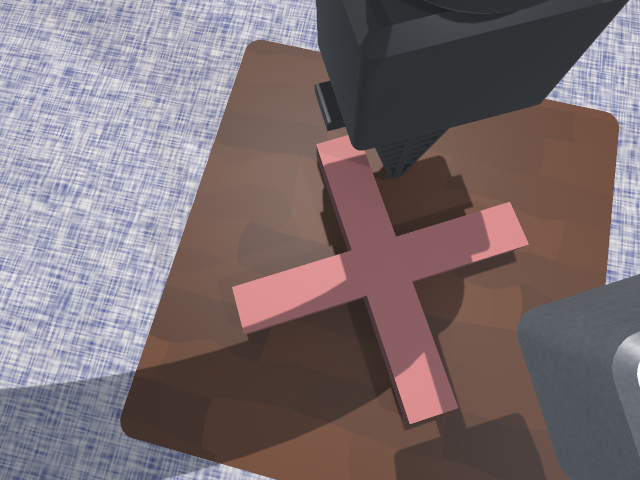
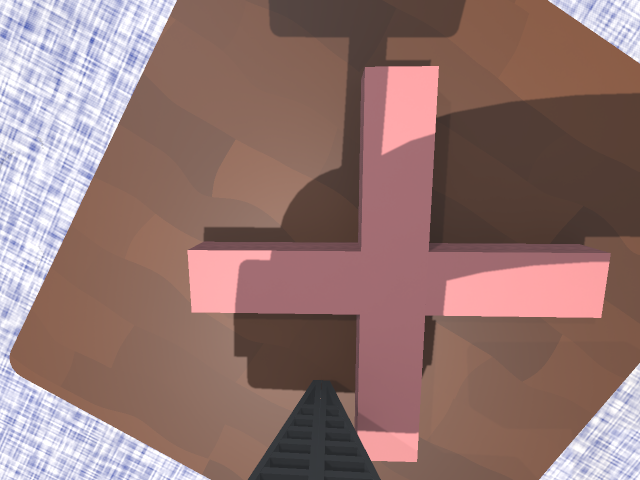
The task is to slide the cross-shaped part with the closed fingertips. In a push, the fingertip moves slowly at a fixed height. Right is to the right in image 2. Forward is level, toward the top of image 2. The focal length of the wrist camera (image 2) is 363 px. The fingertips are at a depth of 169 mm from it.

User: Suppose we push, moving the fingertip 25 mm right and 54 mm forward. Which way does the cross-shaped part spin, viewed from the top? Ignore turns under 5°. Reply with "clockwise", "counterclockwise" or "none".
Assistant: none
